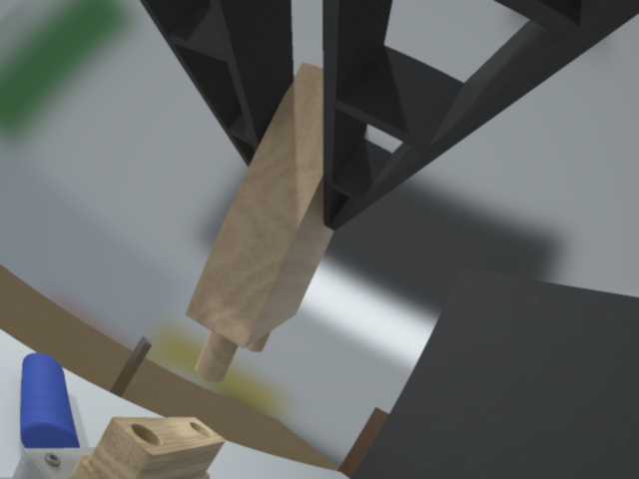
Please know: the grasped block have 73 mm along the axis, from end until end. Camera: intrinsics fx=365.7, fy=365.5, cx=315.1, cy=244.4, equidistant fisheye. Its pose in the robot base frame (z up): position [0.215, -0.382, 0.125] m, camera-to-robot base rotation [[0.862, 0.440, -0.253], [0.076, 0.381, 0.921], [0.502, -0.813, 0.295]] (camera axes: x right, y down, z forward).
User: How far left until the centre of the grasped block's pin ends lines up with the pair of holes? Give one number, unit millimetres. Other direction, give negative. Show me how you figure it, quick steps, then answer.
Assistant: Leading end at x=233, y=359, pair of holes at x=177, y=432
Gap along the axis ≈ 27.1 mm
Pushed straight in, it lands at x=185, y=438
Its miss has a component of 9.4 px right
Scale that way ≈ 3.59 px/mm
Offset = 9.4 / 3.59 = 2.6 mm
So: 2.6

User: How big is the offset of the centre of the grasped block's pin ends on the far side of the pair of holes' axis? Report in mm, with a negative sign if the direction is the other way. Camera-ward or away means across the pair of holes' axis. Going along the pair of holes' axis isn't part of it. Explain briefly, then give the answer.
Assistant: Leading end at x=233, y=359, pair of holes at x=177, y=432
Gap along the axis ≈ 27.1 mm
Pushed straight in, it lands at x=185, y=438
Its miss has a component of 1.1 px towards the camera
Scale that way ≈ 1.11 px/mm
Offset = 1.1 / 1.11 = 1.0 mm
So: -1.0

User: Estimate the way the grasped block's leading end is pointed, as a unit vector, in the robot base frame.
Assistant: [0.04, 0.33, -0.94]

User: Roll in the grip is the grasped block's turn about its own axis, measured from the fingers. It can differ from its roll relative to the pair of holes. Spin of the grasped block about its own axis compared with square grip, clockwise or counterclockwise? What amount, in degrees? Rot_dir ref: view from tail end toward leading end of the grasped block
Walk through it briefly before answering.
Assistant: Across its leading end, its midline runs from x=222, y=353 to x=244, y=365
Square in the fingers, that would run from x=222, y=353 to x=243, y=365
So it's rolled about 1° counterclockwise
So: 1° counterclockwise

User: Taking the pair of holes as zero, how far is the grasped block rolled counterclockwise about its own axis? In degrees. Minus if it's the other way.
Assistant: 9

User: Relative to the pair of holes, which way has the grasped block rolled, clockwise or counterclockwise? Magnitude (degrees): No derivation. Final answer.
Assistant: 9° counterclockwise

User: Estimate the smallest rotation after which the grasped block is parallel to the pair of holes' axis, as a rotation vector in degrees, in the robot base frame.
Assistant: [-19, 2, 0]

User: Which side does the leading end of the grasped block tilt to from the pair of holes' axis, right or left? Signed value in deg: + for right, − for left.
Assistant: 8

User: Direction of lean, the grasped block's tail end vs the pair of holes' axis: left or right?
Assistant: Left

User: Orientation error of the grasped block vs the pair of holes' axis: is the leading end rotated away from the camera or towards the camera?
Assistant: Away
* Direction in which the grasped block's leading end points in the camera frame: [-0.41, 0.91, 0.01]
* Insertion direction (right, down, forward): [-0.50, 0.81, -0.29]
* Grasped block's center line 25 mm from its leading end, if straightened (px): x=279, y=284
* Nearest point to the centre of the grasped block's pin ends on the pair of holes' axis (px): x=225, y=354
